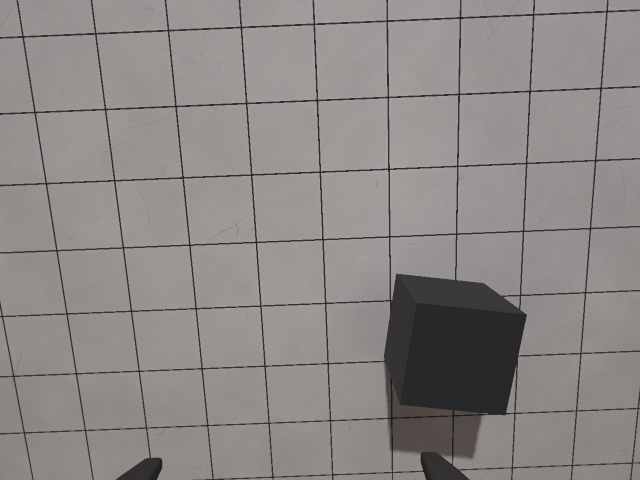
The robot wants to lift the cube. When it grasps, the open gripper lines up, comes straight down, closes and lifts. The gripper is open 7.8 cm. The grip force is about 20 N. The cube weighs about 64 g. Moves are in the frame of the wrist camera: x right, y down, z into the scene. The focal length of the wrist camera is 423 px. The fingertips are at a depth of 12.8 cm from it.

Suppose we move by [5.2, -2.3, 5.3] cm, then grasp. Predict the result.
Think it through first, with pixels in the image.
Open fingertips: [329, 344] and [511, 340]
Their height above the table: 2.1 cm
Way in: clear.
The fingers overlap it by 2.1 cm from their tips.
Width at the pads: 4.1 cm
Once gripped, the pads press on it about 5° from head-on.
Weight: about 64 g
Center of mass: [445, 338], 0.2 cm horizontally from the middle of where it's gripped
The pads can hold that.
Answer: It's held firmly, and lifts cleanly.

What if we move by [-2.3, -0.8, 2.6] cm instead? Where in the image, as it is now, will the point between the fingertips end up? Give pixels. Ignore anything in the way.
[232, 399]

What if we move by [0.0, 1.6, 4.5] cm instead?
[298, 442]

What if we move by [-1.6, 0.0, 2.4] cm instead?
[251, 425]
